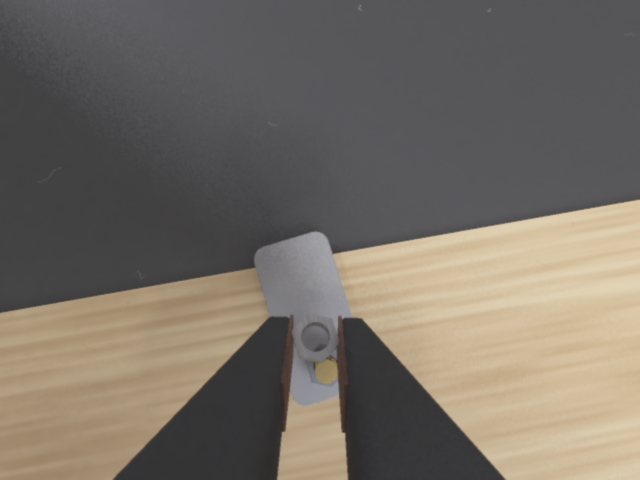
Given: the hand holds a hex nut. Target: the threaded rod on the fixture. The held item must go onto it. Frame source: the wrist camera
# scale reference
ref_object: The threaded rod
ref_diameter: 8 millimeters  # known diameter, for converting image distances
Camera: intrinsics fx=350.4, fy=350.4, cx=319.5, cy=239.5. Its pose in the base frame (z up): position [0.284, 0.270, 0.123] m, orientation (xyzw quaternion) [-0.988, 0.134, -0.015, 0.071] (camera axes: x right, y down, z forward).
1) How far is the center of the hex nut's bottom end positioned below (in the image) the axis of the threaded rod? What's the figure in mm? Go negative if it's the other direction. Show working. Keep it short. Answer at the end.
Leading end at [314, 339], threaded rod at [326, 371]
Gap along the axis ≈ 7.8 mm
Pushed straight on, it lands at [314, 336]
Its miss has a component of 34.6 px up in the image
Scale that way ≈ 3.09 px/mm
Offset = 34.6 / 3.09 = 11.2 mm
Final answer: -11.2
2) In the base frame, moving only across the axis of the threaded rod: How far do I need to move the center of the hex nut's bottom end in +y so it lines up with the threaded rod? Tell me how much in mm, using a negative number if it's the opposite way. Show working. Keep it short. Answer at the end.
Move right ≈ 3.8 mm, along [0.96, -0.27, 0.00]
Move down in the image ≈ 11.2 mm, along [-0.27, -0.96, 0.00]
y: 3.8 × -0.27 + 11.2 × -0.96 = -11.8 mm
Final answer: -11.8
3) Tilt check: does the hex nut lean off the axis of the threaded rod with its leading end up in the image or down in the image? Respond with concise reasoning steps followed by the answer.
Leading end at [314, 339]
10 mm back along its center line: [316, 334]
If it were straight, that would be at [314, 344]
The difference has a component of 9.7 px up in the image
At about 3.57 px/mm, that's 9.7 / 3.57 = 2.7 mm
Its rear end leans asin(2.7 / 10) = 16° that way, so its leading end points down in the image
Final answer: down
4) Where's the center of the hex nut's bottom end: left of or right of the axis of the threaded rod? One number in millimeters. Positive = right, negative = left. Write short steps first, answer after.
Leading end at [314, 339], threaded rod at [326, 371]
Gap along the axis ≈ 7.8 mm
Pushed straight on, it lands at [314, 336]
Its miss has a component of 11.3 px left
Scale that way ≈ 2.98 px/mm
Offset = 11.3 / 2.98 = 3.8 mm
Final answer: -3.8
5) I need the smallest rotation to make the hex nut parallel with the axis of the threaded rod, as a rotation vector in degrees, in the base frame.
[15, -6, 0]
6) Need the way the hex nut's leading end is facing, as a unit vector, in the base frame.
[-0.11, -0.25, -0.96]
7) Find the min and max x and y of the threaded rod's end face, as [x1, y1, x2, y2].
[314, 359, 337, 383]
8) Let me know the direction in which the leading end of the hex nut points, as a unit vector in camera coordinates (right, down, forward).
[-0.05, 0.41, 0.91]
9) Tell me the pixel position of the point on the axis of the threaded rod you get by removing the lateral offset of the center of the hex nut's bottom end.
[327, 377]
